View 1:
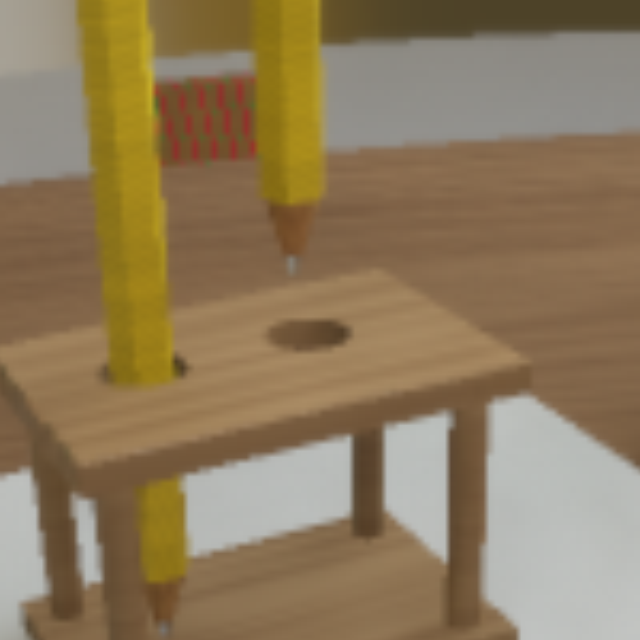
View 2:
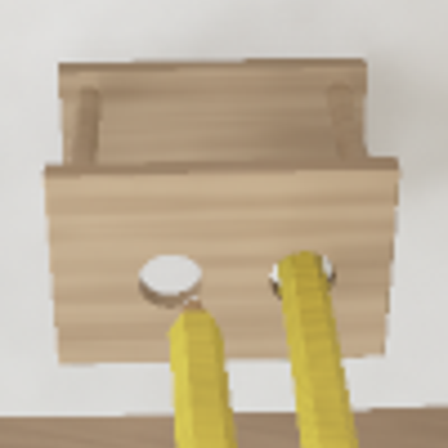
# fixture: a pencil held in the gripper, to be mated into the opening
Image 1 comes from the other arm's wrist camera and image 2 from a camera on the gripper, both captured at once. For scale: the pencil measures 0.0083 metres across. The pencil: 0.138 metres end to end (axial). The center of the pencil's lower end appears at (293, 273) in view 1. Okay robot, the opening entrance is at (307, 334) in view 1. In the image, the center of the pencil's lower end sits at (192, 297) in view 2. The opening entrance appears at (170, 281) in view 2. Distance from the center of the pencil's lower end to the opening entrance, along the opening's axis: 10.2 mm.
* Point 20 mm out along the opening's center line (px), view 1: (302, 185)
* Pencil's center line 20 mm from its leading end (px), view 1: (289, 119)
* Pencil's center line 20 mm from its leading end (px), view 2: (198, 364)
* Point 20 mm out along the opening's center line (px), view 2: (172, 353)
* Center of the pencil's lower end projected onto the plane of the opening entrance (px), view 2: (190, 262)
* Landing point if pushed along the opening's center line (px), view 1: (296, 349)
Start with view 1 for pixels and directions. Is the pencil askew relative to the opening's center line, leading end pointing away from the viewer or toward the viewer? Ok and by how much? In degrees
5° away
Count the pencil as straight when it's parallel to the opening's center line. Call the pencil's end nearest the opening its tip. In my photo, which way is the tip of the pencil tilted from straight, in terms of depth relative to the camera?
Away from the camera
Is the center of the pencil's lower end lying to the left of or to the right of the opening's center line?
Left
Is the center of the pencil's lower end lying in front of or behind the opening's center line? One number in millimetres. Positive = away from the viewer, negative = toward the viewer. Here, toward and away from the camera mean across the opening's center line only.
-4.9
